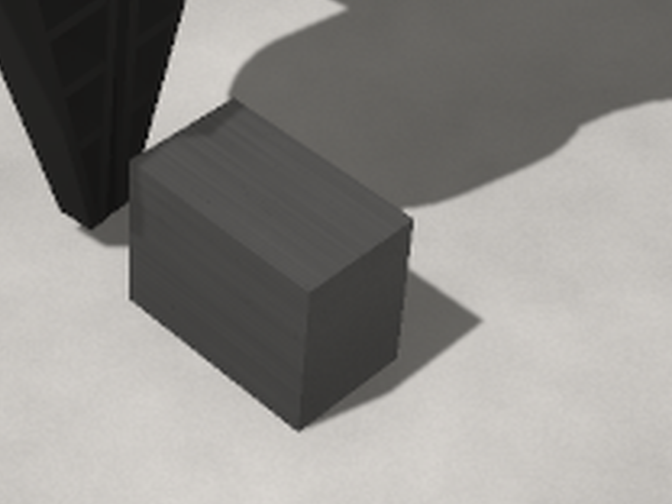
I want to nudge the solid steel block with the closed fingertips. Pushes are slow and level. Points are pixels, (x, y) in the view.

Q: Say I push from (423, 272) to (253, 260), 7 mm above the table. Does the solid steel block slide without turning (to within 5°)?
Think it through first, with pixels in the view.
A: In the view, it goes mostly left.
The center of mass is at (265, 261). Projected to the push's height, it's at (262, 300).
The push's line passes above the center of mass.
Pushing left, above the center of mass, turns it counterclockwise.
Answer: No
